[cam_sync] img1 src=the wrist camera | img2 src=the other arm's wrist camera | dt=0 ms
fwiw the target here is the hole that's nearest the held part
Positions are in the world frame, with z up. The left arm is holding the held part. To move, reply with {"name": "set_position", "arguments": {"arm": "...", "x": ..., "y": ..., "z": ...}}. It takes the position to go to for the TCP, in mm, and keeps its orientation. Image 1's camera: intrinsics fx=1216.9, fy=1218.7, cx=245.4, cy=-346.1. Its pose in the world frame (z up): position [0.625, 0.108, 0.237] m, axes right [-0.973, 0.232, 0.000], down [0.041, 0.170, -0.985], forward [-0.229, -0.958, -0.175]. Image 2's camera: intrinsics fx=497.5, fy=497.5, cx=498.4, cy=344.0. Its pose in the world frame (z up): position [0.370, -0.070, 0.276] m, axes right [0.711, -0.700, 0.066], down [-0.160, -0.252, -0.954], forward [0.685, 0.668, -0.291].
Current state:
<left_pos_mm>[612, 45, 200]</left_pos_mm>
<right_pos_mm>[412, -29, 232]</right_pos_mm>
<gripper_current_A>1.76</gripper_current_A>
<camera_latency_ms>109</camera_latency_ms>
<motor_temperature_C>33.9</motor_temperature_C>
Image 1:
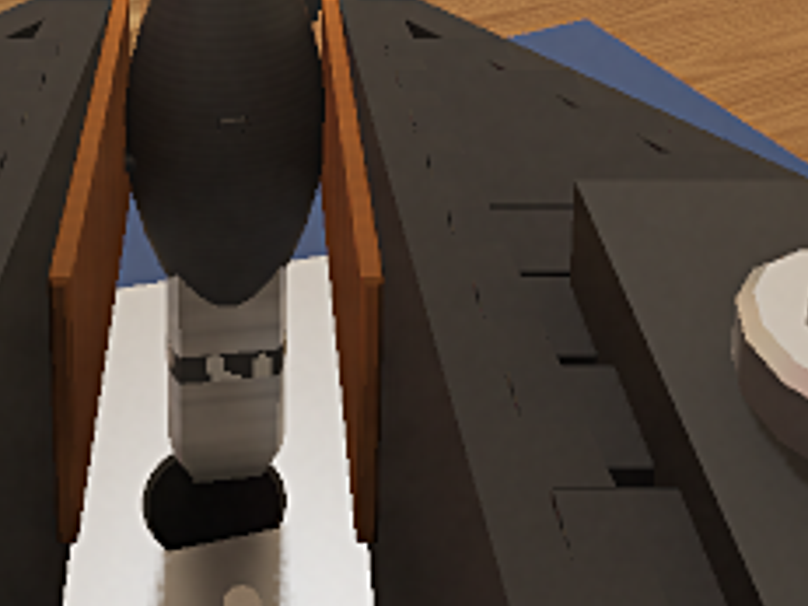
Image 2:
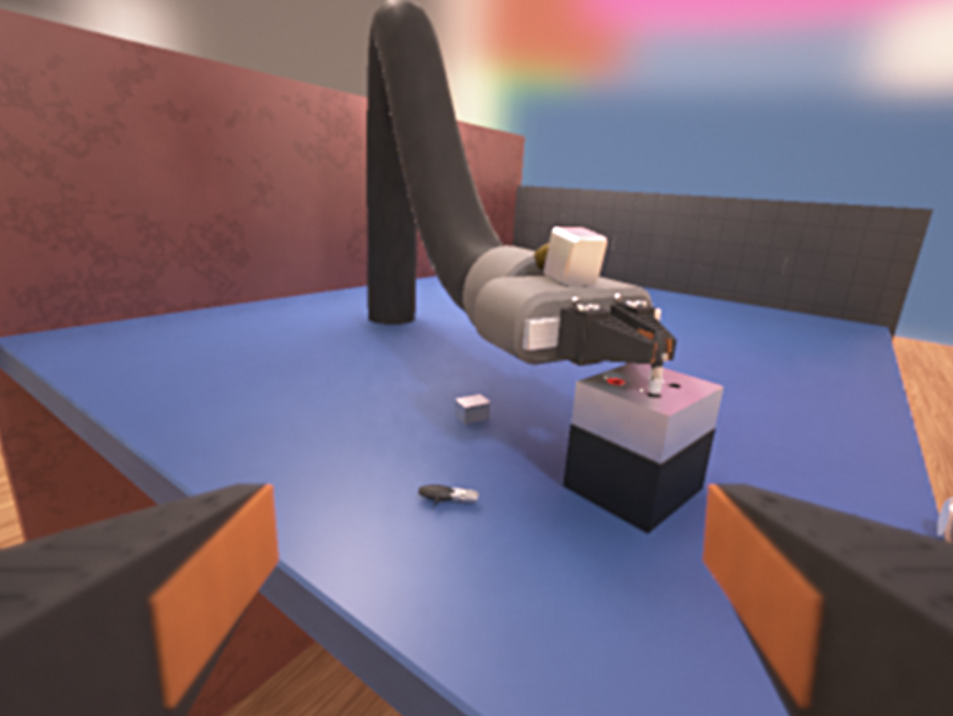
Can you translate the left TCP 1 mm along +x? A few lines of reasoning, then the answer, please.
Now at [612, 45, 200]
Move by [1, 0, 0]
x: 612 + 1 = 613
y: 45 + 0 = 45
z: 200 + 0 = 200
Answer: {"name": "set_position", "arguments": {"arm": "left", "x": 613, "y": 45, "z": 200}}
